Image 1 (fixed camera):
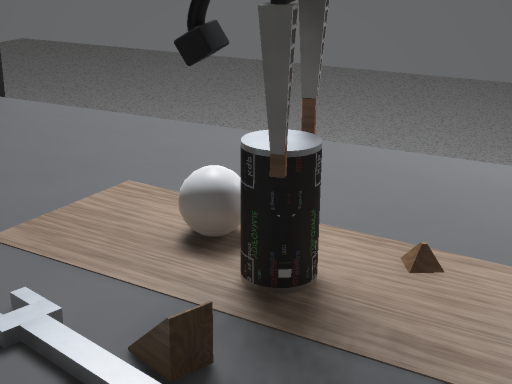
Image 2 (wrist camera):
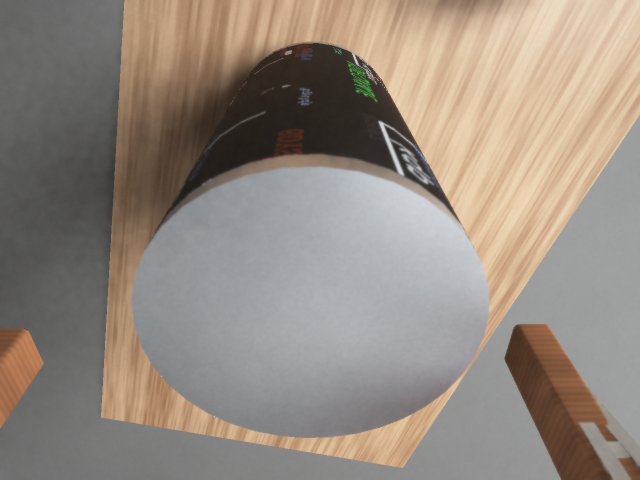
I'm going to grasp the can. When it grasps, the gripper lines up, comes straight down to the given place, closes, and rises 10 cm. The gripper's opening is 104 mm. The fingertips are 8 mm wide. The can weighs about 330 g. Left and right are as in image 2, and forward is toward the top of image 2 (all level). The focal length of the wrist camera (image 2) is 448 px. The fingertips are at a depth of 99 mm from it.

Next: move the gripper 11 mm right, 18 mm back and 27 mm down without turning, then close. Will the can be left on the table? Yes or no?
Yes

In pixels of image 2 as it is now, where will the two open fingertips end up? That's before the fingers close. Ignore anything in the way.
(144, 323) and (499, 320)

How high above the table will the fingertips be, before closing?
86 mm

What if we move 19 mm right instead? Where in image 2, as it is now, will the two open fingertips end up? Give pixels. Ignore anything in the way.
(122, 345) and (592, 341)

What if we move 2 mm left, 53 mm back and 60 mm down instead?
(156, 333) and (419, 331)
